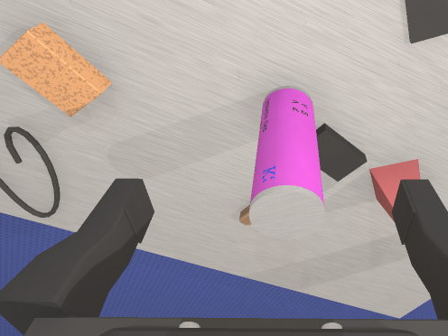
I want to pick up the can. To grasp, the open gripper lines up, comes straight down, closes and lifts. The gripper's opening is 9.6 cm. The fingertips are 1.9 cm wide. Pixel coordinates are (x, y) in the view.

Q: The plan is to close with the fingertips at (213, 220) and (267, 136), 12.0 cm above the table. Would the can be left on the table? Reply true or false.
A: true
